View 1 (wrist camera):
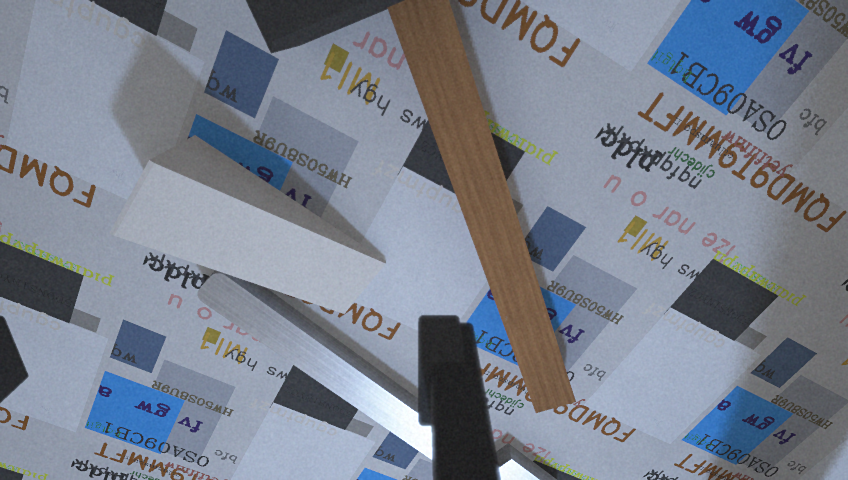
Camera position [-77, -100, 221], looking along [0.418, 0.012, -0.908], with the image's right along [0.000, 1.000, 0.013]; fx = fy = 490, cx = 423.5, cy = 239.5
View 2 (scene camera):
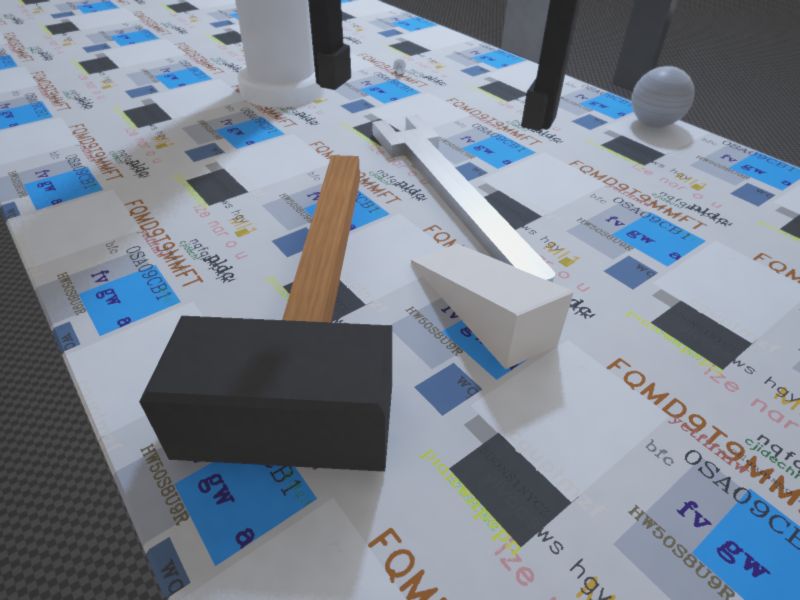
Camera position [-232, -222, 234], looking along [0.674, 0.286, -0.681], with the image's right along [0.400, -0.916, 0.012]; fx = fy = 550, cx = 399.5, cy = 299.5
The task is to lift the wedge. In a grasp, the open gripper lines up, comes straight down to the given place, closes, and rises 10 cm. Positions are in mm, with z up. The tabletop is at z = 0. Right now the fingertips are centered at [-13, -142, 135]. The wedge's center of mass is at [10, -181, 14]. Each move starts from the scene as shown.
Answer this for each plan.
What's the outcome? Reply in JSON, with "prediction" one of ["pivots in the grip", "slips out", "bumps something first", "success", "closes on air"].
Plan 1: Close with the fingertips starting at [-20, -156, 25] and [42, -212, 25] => {"prediction": "success"}
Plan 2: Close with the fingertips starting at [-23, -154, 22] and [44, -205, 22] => {"prediction": "success"}
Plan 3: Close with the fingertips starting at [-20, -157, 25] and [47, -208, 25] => {"prediction": "success"}
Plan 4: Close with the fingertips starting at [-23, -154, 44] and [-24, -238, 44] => {"prediction": "closes on air"}
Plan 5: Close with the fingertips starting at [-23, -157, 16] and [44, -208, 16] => {"prediction": "success"}
